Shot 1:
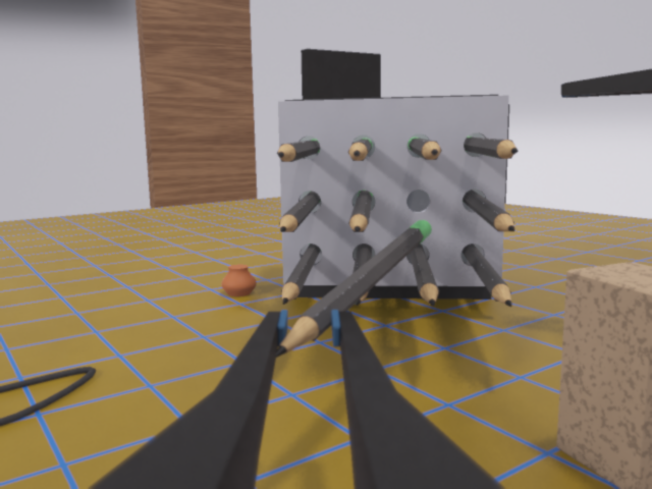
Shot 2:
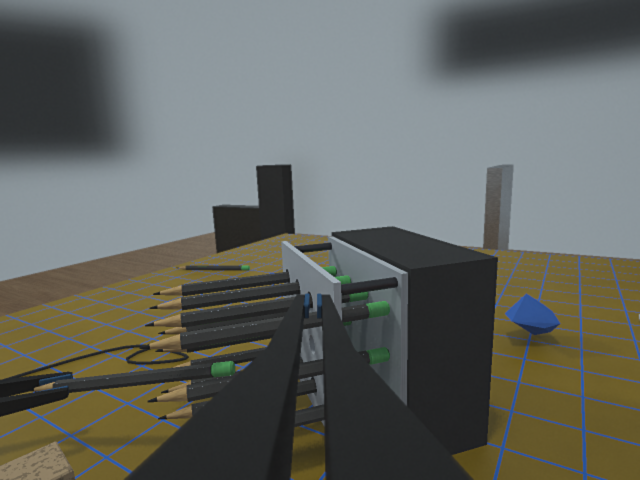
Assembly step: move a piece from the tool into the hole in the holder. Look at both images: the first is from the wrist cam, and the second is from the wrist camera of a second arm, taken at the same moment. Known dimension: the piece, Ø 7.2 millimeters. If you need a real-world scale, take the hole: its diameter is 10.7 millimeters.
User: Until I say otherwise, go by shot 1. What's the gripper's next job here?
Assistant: Swing the piece's back end 20 degrees right and 6 degrees up in the image, pivoting on its leading end. Move the piece 0.55 cm up in the image. Then slide it straight in.

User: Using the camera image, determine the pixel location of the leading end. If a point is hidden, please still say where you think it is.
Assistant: x=423, y=228

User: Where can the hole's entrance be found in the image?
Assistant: x=418, y=201

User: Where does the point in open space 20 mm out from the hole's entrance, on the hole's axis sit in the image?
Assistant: x=421, y=206

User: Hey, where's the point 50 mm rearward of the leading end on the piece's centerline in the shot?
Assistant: x=376, y=268

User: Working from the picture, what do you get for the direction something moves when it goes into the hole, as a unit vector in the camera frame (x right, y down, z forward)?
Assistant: [0.10, -0.18, 0.98]

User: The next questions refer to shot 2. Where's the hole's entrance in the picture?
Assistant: x=312, y=344

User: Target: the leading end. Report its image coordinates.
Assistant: x=234, y=367

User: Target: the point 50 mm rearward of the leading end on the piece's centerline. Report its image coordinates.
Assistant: x=141, y=378

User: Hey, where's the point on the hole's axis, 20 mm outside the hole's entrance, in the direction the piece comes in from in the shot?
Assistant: x=275, y=351

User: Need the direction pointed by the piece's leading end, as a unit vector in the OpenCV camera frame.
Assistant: [0.99, -0.13, -0.08]

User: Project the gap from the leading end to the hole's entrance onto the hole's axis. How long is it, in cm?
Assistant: 4.23 cm

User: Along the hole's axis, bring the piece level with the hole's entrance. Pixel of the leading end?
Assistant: x=312, y=353

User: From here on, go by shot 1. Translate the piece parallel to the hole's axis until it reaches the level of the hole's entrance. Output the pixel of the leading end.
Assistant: x=416, y=213

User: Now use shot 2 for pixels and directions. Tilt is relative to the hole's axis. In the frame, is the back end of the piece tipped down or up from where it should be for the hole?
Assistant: up

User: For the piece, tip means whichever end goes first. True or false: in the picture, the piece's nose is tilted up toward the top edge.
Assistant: False
